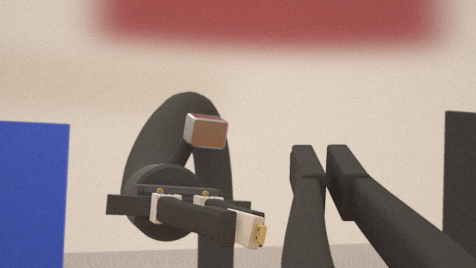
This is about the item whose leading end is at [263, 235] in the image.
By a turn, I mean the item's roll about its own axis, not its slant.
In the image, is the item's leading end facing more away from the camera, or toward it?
Toward
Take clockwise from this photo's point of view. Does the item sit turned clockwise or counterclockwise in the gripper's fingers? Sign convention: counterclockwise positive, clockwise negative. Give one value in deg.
-9
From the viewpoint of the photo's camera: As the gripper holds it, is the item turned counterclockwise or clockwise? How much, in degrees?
9° clockwise
